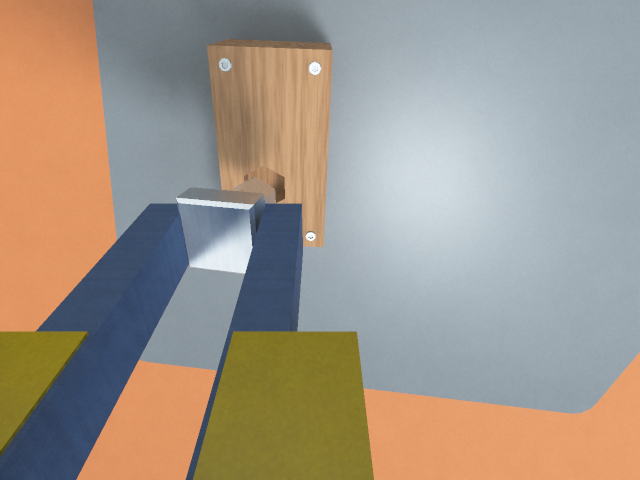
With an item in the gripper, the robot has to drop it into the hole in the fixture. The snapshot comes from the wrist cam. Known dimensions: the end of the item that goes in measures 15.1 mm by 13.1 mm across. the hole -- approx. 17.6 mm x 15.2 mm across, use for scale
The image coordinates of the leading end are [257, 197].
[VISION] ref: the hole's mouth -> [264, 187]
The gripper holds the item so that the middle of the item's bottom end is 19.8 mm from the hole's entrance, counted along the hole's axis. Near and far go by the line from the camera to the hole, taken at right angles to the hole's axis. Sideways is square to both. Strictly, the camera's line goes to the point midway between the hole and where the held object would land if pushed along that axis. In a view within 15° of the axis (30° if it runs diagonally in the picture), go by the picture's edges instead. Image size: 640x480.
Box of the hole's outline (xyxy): [244, 166, 284, 207]
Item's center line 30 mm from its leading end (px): [217, 239]
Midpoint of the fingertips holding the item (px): [229, 226]
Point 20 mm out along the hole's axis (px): [257, 210]
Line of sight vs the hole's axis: 24 degrees
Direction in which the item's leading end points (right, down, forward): [0.21, -0.47, 0.86]
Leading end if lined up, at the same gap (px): [257, 210]
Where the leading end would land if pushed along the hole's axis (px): [264, 175]

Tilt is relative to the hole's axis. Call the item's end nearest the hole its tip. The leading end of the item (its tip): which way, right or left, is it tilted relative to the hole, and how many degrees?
Right, 12°

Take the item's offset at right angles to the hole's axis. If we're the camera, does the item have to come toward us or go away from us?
away from us

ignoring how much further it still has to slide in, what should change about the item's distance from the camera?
make it farther
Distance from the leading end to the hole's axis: 4.7 mm
